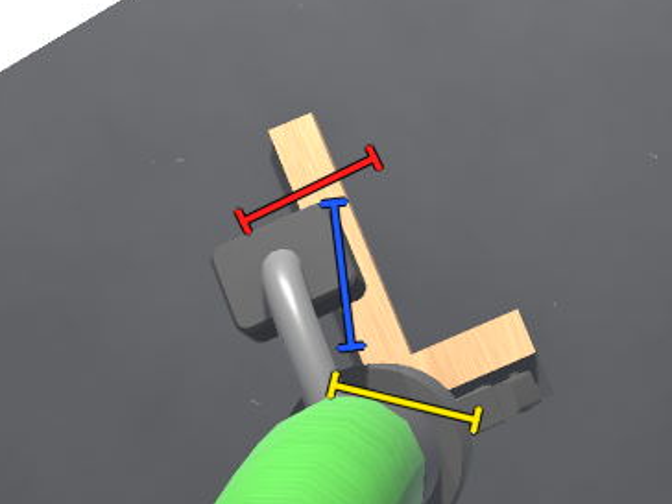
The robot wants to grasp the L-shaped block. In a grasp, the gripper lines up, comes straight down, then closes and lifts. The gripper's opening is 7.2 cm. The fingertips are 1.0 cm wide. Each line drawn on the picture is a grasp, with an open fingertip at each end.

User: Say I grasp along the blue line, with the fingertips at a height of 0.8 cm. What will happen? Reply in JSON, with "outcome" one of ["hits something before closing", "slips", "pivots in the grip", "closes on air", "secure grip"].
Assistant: {"outcome": "hits something before closing"}
